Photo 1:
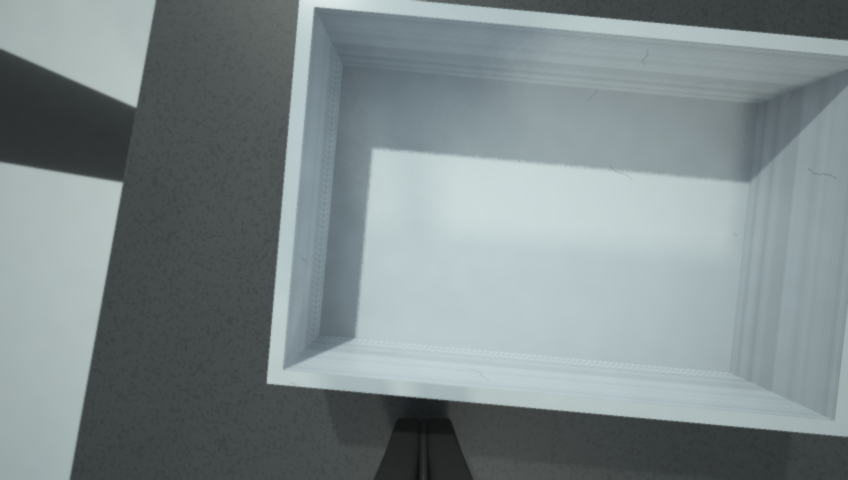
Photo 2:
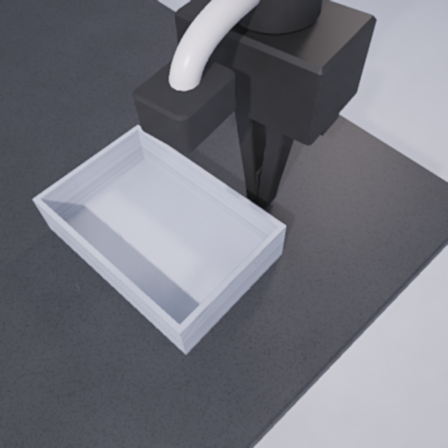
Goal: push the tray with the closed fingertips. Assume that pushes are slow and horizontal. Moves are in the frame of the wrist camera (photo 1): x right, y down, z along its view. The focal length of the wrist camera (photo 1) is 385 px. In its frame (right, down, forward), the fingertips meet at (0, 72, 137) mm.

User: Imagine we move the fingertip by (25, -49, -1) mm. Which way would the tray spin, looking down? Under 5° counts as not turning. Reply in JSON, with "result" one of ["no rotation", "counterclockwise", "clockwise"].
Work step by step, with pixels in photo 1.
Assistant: The push goes from (423, 441) to (494, 304).
In photo 1, it goes mostly up.
The center of mass is at (546, 219). Projected to the push's height, it's at (539, 219).
The push's line passes through the center of mass.
Pushing up, through the center of mass, slides it with almost no turn.
Answer: {"result": "no rotation"}
